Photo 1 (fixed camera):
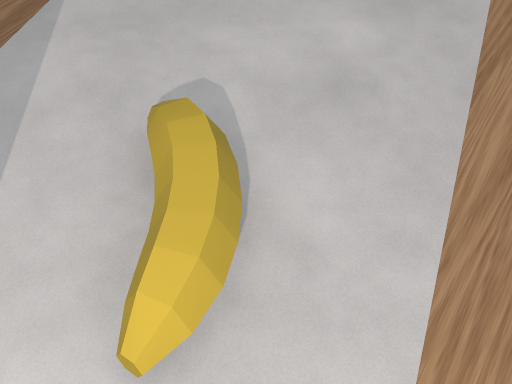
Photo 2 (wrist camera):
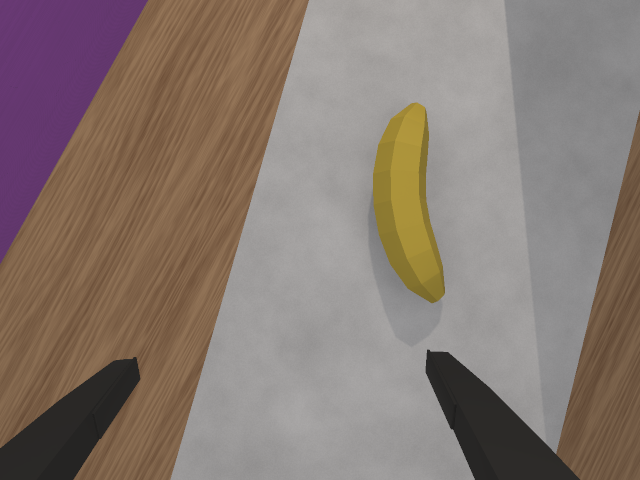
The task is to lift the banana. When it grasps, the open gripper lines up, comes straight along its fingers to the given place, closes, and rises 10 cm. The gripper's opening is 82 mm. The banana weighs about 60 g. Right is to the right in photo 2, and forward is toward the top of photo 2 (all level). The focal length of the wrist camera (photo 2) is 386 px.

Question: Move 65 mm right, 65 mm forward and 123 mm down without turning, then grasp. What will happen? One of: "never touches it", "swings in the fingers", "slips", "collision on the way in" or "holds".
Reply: holds
